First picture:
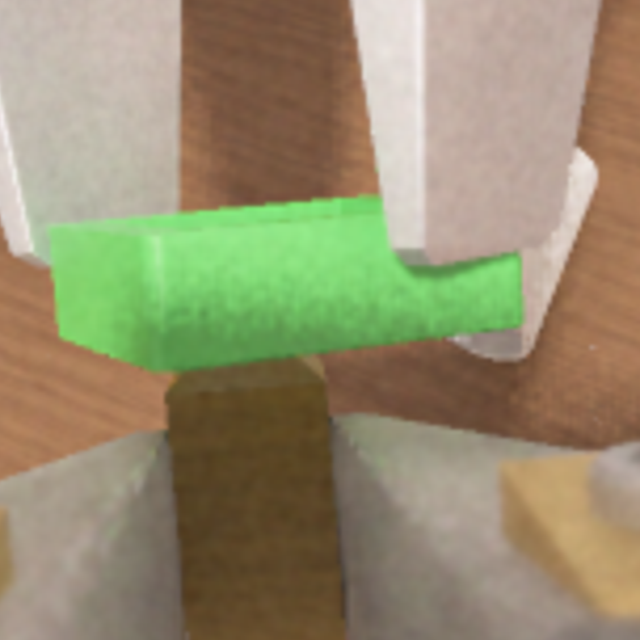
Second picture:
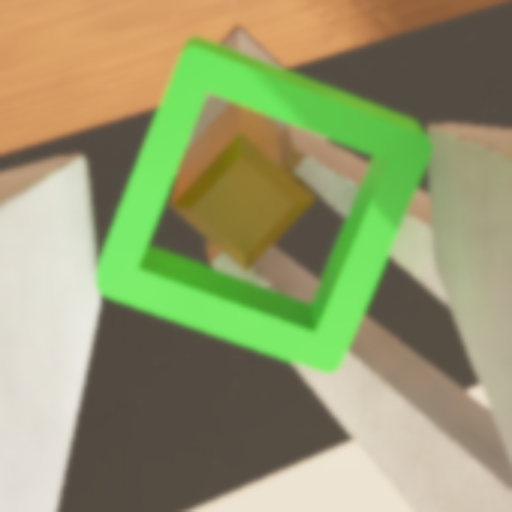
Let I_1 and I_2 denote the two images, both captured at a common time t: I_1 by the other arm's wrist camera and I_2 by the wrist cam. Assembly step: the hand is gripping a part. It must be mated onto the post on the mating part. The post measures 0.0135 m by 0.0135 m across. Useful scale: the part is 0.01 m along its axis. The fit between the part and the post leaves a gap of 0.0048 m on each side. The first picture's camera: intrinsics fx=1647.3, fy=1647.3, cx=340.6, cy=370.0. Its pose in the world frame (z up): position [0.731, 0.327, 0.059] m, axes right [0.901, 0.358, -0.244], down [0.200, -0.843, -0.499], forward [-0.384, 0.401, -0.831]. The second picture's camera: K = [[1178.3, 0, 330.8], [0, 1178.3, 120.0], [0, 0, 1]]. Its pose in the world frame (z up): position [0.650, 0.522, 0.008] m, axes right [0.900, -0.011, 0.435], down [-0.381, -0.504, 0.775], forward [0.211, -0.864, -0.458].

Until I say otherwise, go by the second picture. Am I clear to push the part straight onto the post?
Not yet. Turn the part 21° clockwise, as seen from its rear end. Then slide it straight on.
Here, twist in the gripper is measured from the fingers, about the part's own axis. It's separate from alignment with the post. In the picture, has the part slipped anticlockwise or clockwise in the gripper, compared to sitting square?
clockwise
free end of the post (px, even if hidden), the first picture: [245, 354]
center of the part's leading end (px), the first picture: [279, 332]
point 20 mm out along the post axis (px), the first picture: [226, 123]
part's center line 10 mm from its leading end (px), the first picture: [270, 218]
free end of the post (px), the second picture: [243, 206]
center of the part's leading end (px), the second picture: [261, 193]
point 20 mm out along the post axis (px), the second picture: [244, 253]
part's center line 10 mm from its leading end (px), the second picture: [262, 214]
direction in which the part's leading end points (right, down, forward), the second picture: [-0.08, -0.19, 0.98]
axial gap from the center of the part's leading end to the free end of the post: 1.7 mm
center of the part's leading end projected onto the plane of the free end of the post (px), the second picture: [260, 190]
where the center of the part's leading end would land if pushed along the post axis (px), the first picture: [281, 351]
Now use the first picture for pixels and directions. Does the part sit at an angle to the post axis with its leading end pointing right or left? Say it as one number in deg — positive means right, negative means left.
0
